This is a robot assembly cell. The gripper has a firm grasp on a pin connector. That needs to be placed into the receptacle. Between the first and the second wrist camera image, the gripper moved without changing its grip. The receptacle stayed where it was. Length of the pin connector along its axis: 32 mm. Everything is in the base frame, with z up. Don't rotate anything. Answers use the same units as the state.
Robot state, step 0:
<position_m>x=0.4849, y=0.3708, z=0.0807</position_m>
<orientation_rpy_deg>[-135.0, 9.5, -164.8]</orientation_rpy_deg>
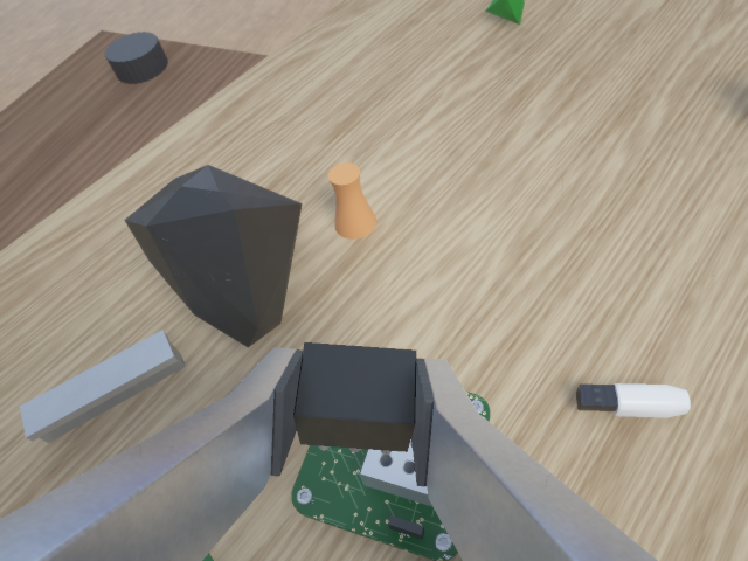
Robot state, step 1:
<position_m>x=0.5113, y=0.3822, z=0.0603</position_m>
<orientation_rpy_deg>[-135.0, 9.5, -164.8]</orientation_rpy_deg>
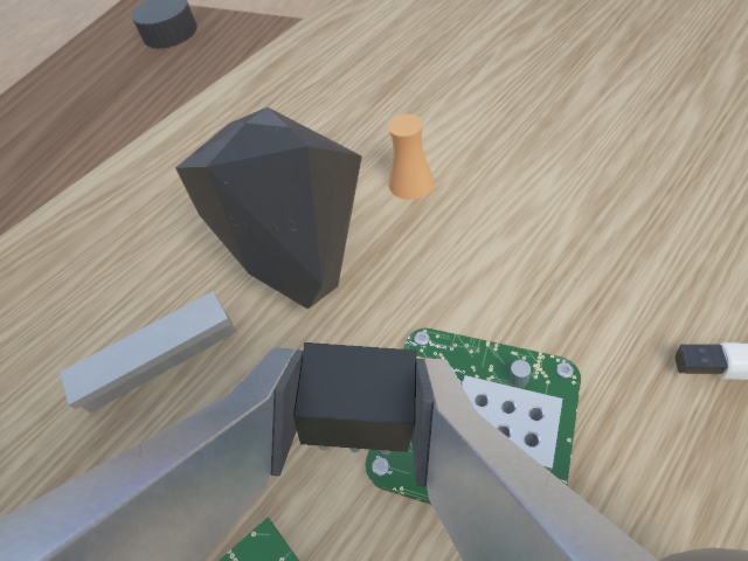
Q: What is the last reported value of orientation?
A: [-135.0, 9.5, -164.8]
